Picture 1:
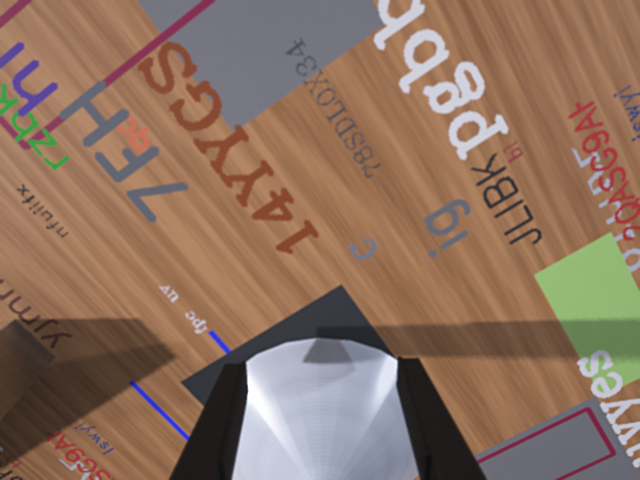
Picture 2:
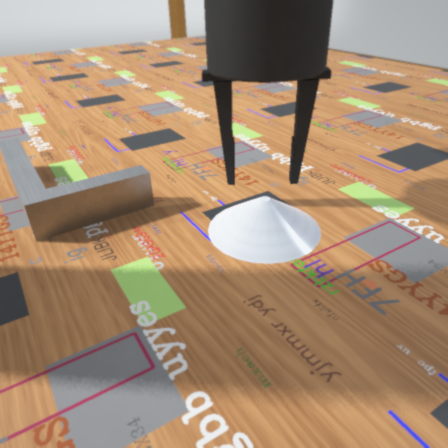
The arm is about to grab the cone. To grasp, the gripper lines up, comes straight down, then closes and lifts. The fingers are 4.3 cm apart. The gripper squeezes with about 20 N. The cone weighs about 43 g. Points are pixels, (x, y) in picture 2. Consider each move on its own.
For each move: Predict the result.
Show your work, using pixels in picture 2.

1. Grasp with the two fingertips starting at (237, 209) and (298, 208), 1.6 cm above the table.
Way in: clear.
The fingers overlap it by 0.9 cm from their tips.
They meet a corner or a slope.
That's too steep for friction to hold.
Answer: It slips out of the fingers as they lift.

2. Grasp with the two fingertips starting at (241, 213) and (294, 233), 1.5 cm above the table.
Way in: a finger hits the cone at (245, 206).
Answer: A finger hits the cone on the way in.
